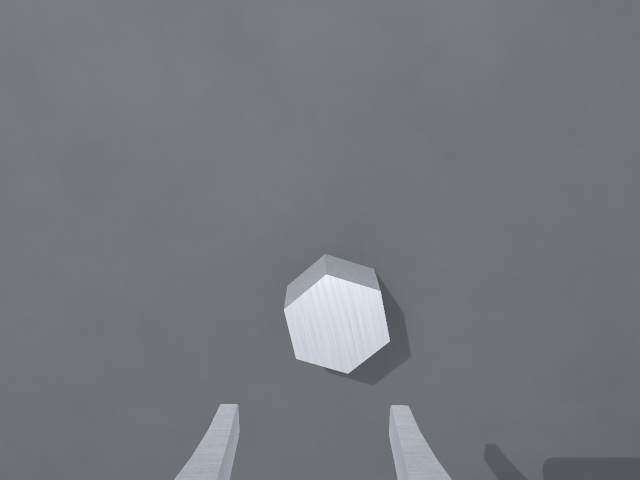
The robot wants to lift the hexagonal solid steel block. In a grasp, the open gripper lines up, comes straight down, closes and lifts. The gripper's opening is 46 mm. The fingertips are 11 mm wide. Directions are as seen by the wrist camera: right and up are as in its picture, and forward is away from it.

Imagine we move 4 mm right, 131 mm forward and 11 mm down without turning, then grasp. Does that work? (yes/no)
no

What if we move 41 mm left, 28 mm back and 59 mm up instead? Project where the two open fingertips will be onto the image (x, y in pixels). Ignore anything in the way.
[59, 221] and [242, 223]

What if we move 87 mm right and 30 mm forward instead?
[492, 389] and [618, 390]

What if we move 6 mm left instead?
[219, 417] and [370, 418]

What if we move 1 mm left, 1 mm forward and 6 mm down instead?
[236, 436] and [386, 437]

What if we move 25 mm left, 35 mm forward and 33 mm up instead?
[187, 297] and [310, 298]

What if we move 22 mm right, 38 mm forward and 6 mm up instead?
[313, 367] and [434, 368]

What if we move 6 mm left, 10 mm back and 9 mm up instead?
[211, 398] and [371, 399]
